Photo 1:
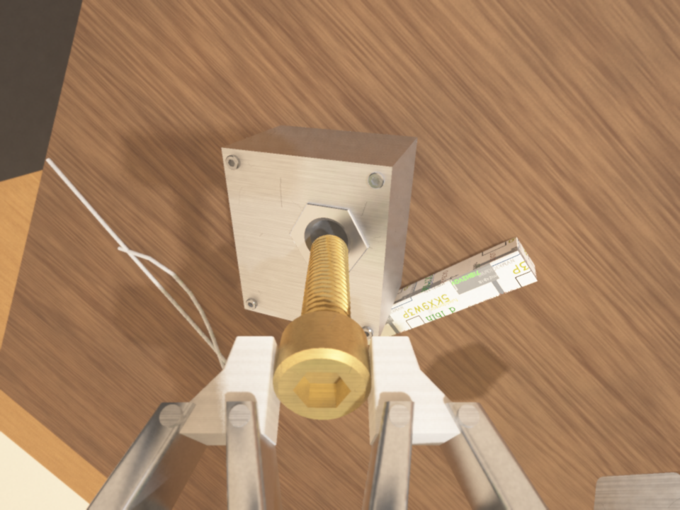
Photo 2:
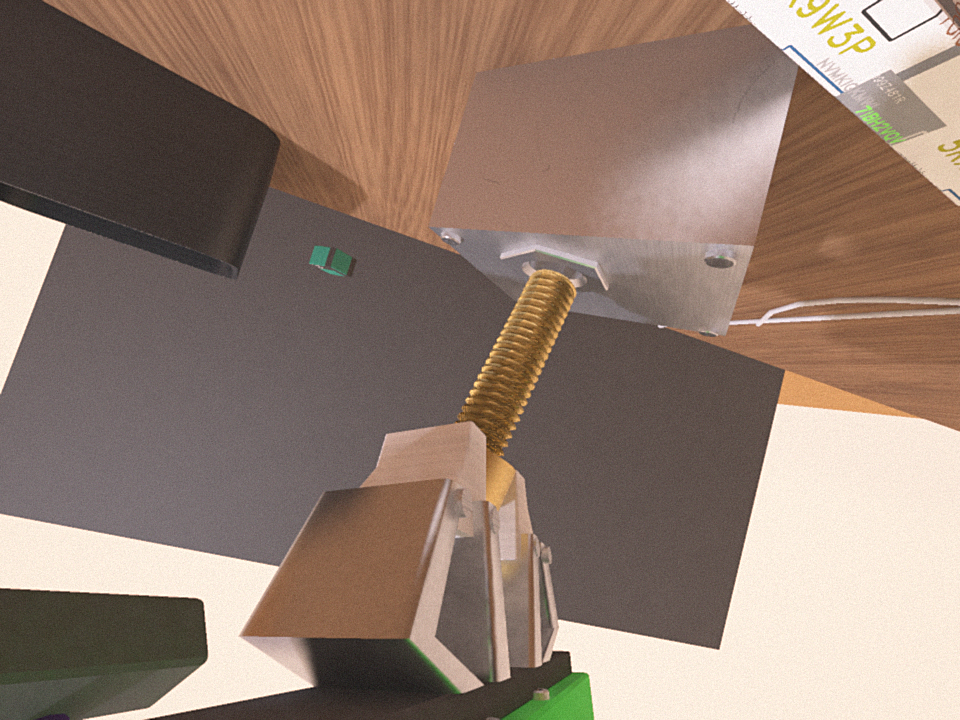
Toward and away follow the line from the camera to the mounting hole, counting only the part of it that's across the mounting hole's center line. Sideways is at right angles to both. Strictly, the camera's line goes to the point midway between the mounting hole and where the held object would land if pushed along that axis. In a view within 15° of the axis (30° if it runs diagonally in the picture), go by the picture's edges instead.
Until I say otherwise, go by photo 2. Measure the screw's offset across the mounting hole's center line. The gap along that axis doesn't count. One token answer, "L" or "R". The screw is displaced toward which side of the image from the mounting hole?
R
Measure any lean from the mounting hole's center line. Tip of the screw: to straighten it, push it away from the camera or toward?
Toward
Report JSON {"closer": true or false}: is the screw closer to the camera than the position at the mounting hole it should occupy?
{"closer": true}
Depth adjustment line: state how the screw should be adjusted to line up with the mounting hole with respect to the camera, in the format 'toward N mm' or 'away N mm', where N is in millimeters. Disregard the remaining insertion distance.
away 3.3 mm
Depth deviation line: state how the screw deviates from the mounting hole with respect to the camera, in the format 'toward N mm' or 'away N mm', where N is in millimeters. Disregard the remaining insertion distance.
toward 3.3 mm
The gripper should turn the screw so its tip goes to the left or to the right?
So the tip goes to the left.
